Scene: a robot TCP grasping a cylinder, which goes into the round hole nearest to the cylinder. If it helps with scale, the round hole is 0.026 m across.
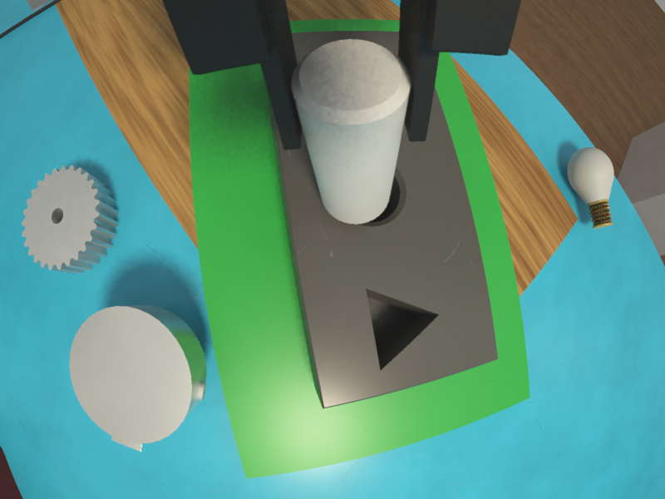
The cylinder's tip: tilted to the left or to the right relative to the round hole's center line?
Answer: Right
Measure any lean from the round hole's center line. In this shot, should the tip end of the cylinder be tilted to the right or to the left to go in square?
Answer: It should be tilted to the left.
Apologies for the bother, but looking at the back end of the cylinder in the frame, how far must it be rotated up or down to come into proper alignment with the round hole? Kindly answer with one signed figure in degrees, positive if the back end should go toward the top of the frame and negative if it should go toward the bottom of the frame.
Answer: -6°
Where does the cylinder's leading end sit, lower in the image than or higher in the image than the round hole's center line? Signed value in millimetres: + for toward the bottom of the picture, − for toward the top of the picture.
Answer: +3
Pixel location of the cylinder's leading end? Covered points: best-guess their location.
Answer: [355, 193]
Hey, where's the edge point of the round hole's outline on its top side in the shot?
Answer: [368, 157]
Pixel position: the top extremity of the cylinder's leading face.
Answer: [355, 168]
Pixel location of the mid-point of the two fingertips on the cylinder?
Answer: [352, 118]
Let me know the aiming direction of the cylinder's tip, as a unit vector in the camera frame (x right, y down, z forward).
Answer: [0.08, 0.25, 0.97]
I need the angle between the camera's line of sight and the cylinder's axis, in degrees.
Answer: 24
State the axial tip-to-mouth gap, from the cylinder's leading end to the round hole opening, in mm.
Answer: 3
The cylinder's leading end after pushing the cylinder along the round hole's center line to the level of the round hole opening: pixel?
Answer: [354, 195]
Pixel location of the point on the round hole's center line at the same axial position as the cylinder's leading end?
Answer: [371, 186]
